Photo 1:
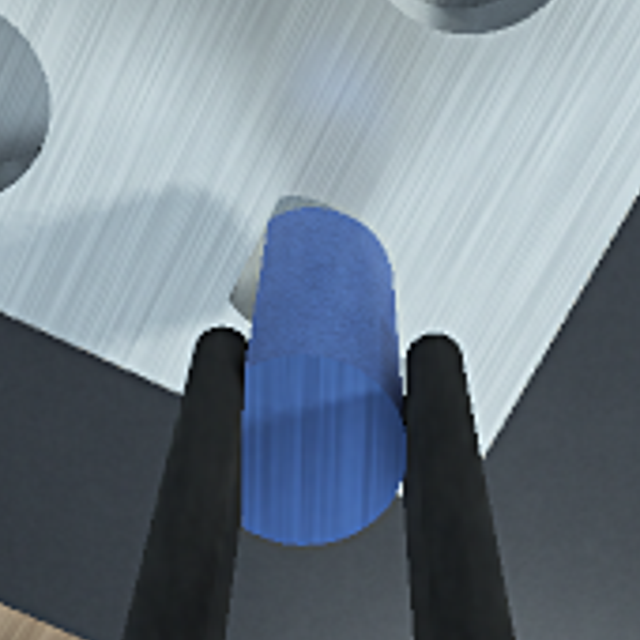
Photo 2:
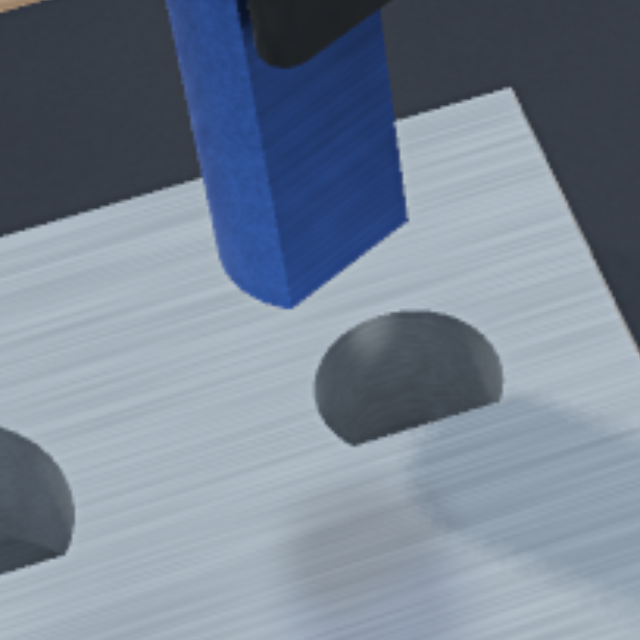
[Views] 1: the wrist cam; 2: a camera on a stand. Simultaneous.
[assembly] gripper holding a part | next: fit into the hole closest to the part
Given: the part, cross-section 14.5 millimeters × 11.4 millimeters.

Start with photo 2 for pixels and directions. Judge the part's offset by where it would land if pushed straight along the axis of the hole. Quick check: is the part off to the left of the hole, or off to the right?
It's off to the left.

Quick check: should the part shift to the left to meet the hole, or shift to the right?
It should shift to the right.

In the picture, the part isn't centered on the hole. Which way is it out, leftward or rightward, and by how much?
Leftward, 5.5 mm

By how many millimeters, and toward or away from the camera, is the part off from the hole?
1.1 mm toward the camera.

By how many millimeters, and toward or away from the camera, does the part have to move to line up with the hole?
1.1 mm away from the camera.

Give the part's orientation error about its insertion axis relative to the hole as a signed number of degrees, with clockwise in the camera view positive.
-25.0°

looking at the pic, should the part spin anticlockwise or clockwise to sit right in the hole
clockwise
